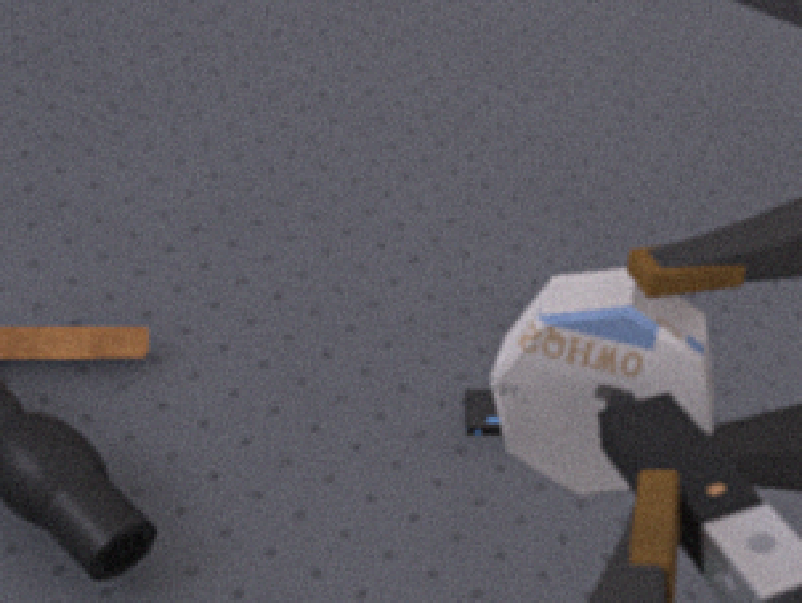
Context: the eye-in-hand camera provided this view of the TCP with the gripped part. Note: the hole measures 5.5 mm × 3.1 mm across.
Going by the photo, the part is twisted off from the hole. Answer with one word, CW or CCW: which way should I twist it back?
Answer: CW

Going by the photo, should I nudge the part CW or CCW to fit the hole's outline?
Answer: Nudge it 16° CW.

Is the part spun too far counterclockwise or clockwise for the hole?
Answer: Counterclockwise

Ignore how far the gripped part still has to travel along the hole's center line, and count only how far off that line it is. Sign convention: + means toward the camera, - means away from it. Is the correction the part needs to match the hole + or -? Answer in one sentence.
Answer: The correction is -.

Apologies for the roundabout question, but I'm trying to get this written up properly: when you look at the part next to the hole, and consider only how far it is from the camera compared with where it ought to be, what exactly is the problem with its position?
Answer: It's too close to the camera

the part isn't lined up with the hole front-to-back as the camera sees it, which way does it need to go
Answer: back, away from the camera

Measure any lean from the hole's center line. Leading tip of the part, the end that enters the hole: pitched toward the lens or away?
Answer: Away

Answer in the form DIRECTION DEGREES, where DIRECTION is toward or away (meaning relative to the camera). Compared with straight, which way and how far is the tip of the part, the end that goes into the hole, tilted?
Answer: away 7

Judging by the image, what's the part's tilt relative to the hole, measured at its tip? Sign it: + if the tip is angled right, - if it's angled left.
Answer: -27°

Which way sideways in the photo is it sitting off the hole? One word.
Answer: right

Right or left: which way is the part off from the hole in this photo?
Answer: It's off to the right.

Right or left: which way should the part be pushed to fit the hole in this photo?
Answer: It should be pushed to the left.
